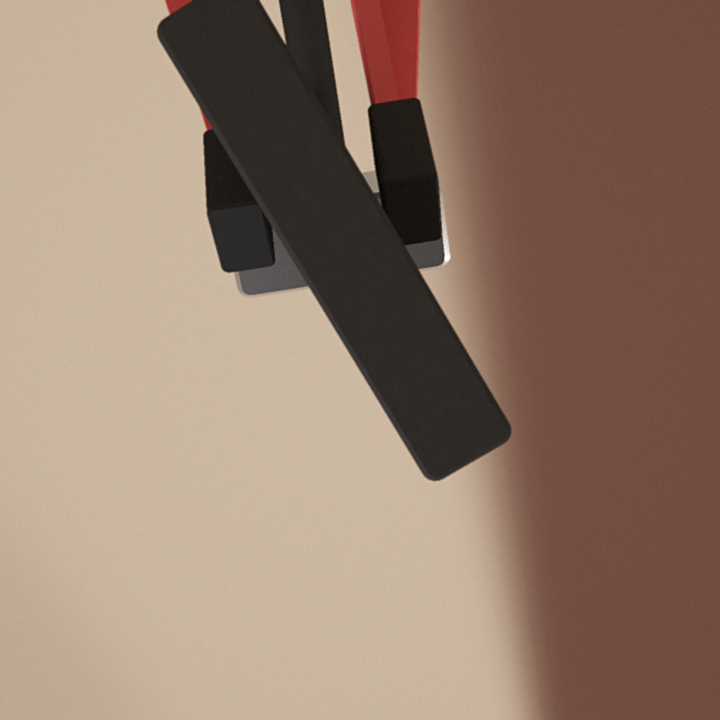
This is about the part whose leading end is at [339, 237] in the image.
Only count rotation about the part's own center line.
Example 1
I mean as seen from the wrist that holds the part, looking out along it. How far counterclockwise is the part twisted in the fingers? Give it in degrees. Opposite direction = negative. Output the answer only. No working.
-22
